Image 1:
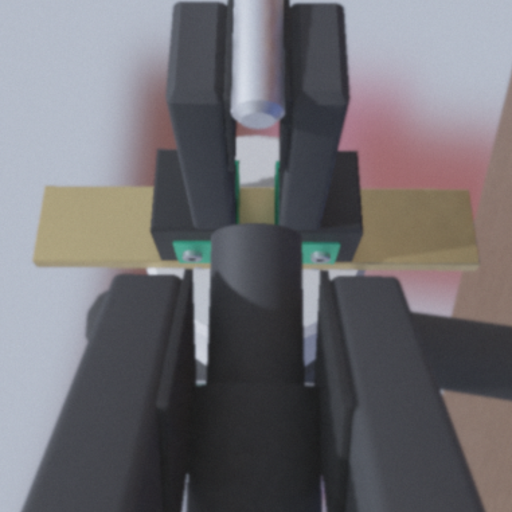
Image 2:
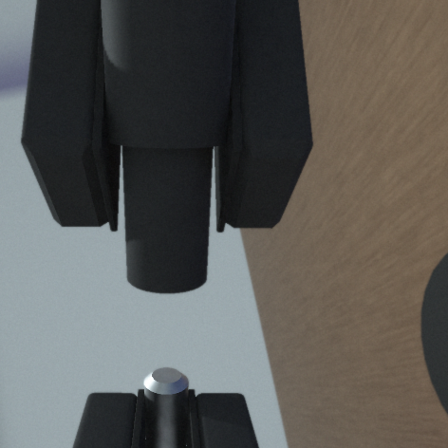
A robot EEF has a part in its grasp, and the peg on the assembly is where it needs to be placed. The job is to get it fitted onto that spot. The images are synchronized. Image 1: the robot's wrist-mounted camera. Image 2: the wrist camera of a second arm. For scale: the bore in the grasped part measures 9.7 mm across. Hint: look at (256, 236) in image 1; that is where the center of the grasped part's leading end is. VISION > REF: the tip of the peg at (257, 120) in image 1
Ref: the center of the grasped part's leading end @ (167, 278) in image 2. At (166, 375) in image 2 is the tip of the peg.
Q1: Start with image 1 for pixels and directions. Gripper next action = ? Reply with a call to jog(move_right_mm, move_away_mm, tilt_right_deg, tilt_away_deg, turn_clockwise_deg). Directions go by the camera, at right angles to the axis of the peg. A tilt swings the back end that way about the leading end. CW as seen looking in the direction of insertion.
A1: jog(0.0, 0.1, 0, 0, 0)
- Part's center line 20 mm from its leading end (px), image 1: (255, 368)
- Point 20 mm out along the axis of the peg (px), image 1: (256, 234)
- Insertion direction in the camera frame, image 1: [0.01, -0.92, 0.38]
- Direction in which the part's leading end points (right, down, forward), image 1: [0.01, -0.92, 0.38]
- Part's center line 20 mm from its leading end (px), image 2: (167, 160)
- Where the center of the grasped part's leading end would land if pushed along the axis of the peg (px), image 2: (166, 374)
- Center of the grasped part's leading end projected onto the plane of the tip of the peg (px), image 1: (257, 120)
